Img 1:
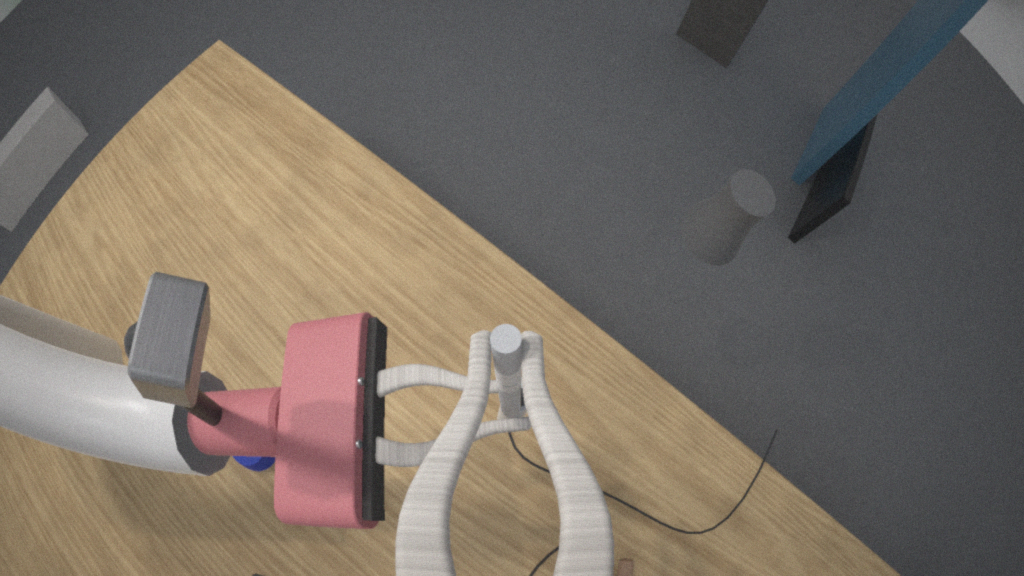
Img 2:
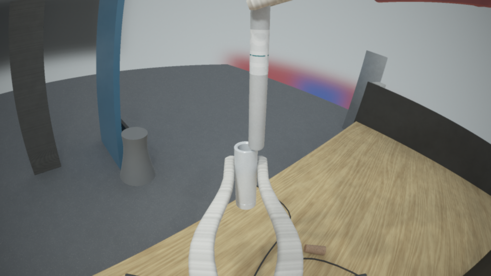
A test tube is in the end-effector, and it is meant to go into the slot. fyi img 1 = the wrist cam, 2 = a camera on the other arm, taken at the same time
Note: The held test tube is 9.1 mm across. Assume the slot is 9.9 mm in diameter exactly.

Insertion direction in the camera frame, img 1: [-0.09, 0.46, 0.88]
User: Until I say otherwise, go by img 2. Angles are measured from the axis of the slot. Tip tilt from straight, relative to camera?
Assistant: 6° away from the camera.
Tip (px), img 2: [256, 146]
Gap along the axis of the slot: 1.8 mm
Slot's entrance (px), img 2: [245, 146]
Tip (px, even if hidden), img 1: [510, 408]
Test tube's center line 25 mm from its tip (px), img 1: [509, 394]
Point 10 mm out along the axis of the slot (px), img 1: [520, 390]
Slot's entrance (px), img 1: [517, 396]
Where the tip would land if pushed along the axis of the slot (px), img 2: [256, 149]
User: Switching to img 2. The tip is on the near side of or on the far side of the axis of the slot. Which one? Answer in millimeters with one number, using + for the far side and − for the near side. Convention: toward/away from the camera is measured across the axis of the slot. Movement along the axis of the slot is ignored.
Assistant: -3.7
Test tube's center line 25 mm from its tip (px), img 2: [257, 107]
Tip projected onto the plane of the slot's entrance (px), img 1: [510, 409]
